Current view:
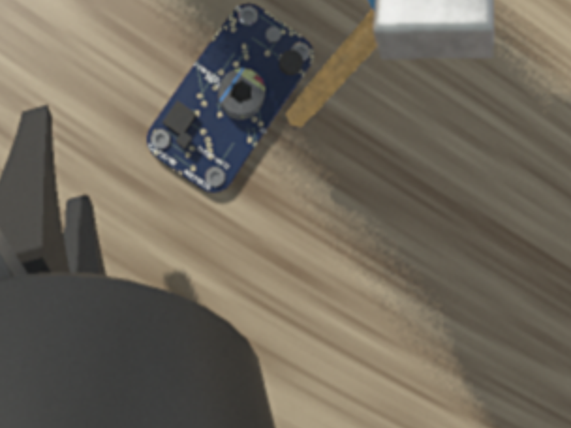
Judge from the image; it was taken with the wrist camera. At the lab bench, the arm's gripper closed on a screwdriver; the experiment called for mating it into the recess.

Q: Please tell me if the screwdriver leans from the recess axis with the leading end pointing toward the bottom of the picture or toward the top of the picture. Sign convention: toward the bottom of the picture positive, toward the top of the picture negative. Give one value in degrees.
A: 14
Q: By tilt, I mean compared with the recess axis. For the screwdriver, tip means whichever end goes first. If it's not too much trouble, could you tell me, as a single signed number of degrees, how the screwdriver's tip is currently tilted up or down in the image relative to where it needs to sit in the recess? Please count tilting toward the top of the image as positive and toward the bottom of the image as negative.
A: -14°
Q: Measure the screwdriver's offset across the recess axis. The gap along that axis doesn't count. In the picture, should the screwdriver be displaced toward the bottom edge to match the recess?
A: No
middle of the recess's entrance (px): [241, 91]
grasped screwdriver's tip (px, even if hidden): [296, 116]
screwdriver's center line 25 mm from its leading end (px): [326, 82]
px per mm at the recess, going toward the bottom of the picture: 3.1
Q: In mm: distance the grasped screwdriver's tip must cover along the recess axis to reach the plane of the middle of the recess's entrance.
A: Hard to tell from nearly end-on: roughly 0 to 28 mm. A side view would settle it.
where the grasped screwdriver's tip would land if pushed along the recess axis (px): [290, 126]
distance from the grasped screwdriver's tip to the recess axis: 19 mm
